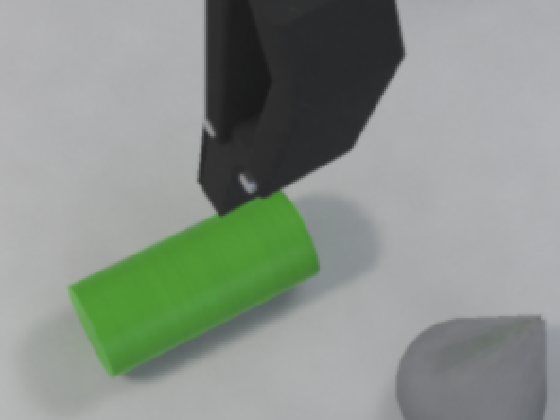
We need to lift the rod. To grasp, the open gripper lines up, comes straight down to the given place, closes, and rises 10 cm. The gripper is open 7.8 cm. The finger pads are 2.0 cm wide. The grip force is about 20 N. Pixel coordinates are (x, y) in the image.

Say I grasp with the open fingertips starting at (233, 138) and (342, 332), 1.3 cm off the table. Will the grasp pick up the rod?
Yes.
